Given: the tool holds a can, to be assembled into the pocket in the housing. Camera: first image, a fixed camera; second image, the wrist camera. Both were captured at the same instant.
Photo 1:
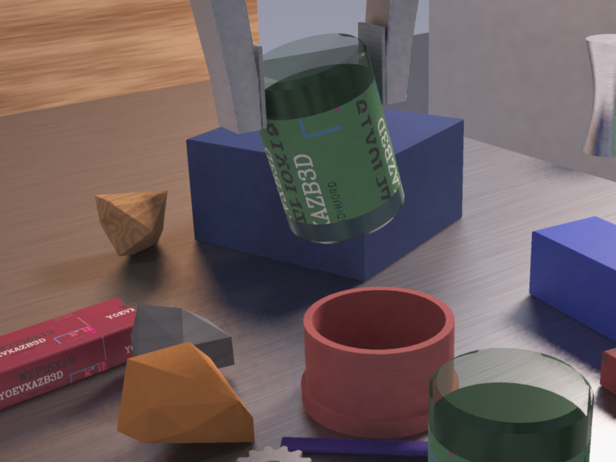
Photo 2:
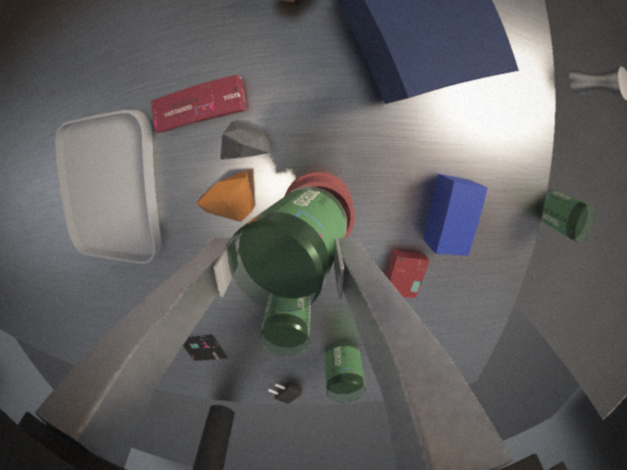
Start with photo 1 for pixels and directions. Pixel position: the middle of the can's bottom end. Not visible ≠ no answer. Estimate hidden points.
[347, 213]

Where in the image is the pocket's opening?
[378, 317]

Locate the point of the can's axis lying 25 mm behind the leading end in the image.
[330, 154]

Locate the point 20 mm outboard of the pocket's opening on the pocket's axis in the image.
[377, 269]

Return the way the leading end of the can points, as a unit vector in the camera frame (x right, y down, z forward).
[0.26, 0.84, 0.48]

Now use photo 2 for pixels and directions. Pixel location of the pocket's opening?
[317, 218]

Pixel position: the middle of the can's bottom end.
[311, 220]

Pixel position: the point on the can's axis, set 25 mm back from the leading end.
[299, 236]

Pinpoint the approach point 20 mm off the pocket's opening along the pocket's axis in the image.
[318, 228]

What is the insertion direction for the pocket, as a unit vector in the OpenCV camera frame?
[0.00, -0.40, 0.92]

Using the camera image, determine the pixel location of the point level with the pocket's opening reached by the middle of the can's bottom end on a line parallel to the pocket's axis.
[312, 202]

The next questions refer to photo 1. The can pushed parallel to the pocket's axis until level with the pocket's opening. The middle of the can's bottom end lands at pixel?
[350, 309]

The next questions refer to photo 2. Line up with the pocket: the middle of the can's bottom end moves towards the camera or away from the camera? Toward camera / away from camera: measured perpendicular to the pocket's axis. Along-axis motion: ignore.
away

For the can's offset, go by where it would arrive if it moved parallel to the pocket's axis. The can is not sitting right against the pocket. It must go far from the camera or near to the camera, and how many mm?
Far from the camera, by 13 mm.

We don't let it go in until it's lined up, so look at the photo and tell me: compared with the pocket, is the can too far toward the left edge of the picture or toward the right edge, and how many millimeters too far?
Toward the left edge, 4 mm

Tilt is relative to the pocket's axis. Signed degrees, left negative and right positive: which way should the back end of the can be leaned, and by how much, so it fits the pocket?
+15°

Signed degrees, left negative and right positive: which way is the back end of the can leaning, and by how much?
-15°

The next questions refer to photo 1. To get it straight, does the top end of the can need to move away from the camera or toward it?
Away

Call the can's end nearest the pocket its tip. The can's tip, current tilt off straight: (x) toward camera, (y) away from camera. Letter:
y
